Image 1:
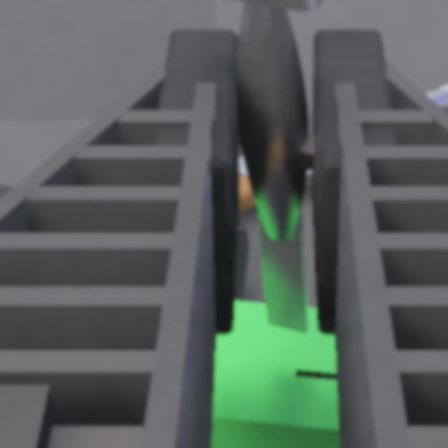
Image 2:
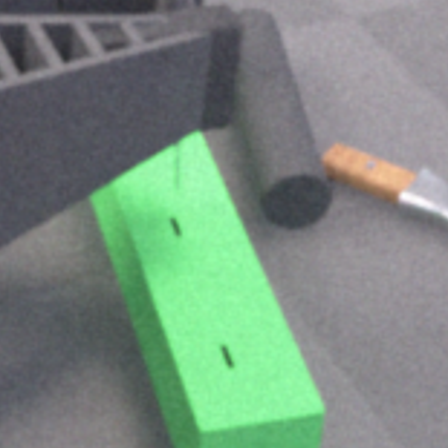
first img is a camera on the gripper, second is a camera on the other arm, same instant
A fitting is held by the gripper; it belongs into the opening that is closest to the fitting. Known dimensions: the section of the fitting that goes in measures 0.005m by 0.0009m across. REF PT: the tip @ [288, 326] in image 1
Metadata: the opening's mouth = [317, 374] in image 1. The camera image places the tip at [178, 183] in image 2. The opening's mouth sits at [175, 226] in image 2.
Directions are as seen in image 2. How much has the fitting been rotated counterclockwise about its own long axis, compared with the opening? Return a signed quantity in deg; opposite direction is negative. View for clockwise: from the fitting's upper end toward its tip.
-14

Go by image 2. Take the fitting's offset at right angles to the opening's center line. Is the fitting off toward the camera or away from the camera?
away from the camera

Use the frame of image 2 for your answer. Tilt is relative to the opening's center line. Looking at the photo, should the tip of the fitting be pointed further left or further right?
It should be pointed further left.

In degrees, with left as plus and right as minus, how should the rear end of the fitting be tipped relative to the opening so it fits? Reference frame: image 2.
-3°

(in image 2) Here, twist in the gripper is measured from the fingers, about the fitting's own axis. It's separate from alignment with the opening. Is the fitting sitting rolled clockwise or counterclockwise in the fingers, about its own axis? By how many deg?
clockwise, 22°

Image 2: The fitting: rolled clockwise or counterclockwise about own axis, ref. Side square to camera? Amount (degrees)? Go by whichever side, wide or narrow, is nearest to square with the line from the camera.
Hard to tell from this view: probably between 12° clockwise and 24° counterclockwise. A closer look or another angle would help.

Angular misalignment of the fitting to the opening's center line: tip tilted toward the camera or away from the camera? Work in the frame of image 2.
toward

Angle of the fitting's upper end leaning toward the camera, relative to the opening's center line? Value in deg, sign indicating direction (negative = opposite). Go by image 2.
-2

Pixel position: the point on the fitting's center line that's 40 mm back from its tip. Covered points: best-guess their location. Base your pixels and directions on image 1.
[265, 30]

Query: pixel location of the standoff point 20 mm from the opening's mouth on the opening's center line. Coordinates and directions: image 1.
[320, 241]

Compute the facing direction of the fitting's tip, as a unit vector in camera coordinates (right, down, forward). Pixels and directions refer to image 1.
[0.06, 0.81, 0.59]

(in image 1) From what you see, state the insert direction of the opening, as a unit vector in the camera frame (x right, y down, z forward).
[0.01, 0.83, 0.56]

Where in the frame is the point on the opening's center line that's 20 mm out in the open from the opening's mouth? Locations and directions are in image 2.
[181, 129]

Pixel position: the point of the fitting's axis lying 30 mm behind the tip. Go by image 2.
[176, 28]

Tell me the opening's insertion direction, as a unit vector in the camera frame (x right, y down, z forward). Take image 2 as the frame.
[-0.04, 0.84, 0.54]

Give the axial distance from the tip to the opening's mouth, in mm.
6.2 mm

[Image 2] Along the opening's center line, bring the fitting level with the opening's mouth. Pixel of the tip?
[176, 212]

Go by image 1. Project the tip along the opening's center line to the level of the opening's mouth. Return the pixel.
[288, 365]

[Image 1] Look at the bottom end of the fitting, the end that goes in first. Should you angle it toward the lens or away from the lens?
toward

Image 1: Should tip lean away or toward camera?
toward
